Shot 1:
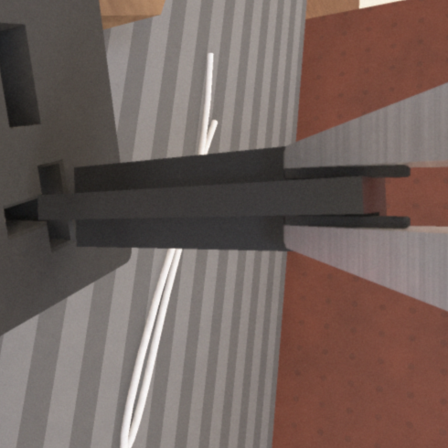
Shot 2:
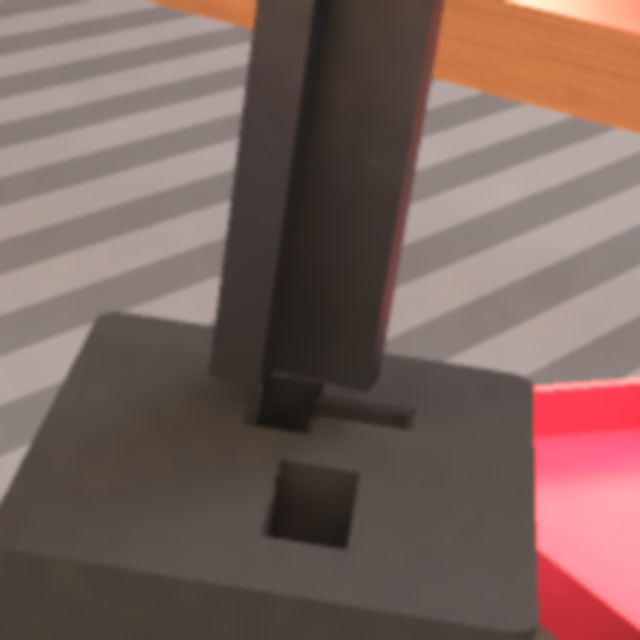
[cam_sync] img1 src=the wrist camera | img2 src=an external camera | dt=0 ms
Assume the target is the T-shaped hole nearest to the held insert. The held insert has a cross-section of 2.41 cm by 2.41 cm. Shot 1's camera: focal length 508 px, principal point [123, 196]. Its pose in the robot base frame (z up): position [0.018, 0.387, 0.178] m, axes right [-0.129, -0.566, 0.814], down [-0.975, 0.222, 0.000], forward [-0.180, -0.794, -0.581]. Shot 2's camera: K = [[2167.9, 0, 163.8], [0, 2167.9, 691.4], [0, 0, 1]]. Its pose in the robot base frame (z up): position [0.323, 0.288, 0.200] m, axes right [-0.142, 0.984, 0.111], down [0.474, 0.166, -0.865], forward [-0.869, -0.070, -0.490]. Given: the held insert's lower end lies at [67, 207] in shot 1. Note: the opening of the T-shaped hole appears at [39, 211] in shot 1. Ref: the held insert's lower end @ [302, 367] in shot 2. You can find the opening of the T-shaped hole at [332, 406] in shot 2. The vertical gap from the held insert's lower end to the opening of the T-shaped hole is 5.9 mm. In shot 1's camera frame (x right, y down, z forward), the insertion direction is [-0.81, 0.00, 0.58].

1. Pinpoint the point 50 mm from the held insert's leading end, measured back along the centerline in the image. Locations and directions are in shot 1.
[221, 201]
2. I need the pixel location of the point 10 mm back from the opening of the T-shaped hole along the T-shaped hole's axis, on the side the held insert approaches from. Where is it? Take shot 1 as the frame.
[65, 212]
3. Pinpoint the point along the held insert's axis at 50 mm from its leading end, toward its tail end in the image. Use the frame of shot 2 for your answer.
[350, 60]
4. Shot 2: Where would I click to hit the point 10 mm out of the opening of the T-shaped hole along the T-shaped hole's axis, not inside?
[341, 349]
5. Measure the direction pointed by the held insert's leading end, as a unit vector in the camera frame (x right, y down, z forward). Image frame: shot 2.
[-0.11, 0.84, 0.53]
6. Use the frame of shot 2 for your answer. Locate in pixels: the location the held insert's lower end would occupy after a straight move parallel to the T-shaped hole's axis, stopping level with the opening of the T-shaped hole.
[297, 401]
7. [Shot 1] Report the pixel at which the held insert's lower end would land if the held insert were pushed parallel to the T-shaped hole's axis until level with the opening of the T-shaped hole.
[52, 206]
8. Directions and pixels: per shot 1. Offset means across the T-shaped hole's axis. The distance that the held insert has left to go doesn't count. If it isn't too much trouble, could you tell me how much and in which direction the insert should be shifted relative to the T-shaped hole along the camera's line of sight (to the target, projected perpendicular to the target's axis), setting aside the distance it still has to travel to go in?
5.5 mm toward the camera
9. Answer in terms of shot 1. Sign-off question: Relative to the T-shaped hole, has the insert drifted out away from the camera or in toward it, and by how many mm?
Out away from the camera, 5.5 mm
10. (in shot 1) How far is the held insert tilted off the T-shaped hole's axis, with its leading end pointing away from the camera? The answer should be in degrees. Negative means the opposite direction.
1
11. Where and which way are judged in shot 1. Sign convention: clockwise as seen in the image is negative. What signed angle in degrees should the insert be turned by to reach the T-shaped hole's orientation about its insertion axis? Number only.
13
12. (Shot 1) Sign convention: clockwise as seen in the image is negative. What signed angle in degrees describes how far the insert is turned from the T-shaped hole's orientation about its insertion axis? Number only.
-13
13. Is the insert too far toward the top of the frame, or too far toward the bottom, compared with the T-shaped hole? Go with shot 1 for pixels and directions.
Too far toward the top
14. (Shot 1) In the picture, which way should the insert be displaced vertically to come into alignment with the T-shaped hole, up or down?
Down
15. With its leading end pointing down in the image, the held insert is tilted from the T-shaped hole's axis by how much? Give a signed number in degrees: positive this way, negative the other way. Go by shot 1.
2
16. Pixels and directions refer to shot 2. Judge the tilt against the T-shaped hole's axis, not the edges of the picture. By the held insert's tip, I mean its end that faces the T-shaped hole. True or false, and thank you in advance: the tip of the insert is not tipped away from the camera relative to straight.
False
